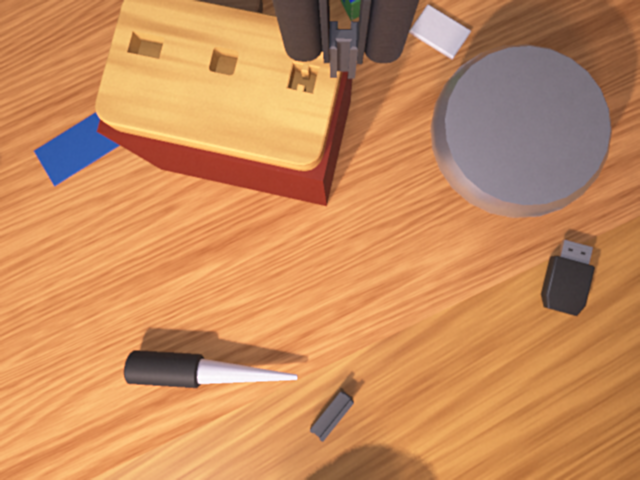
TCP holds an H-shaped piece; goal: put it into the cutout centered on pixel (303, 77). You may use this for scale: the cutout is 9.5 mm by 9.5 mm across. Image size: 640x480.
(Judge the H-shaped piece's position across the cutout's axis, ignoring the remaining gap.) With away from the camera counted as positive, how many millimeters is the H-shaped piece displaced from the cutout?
-1.8 mm
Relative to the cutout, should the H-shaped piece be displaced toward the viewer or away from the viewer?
Away from the viewer
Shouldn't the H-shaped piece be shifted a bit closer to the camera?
No
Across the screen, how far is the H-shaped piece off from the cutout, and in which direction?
14.2 mm to the right
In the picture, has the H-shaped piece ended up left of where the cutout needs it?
No
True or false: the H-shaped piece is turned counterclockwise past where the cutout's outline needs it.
True
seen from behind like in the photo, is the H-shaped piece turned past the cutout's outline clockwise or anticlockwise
anticlockwise
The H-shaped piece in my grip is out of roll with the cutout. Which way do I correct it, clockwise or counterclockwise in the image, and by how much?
Clockwise, by 11°.
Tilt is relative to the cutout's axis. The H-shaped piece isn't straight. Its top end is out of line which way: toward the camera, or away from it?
toward
